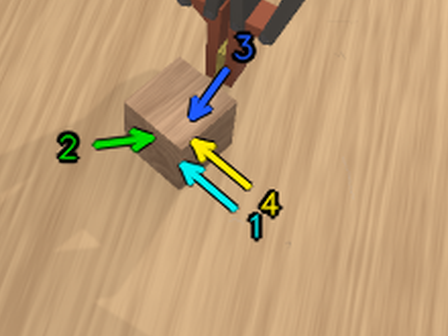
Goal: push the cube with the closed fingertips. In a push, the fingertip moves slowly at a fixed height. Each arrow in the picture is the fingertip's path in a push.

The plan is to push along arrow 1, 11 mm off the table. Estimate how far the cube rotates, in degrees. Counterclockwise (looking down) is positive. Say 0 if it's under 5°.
-16
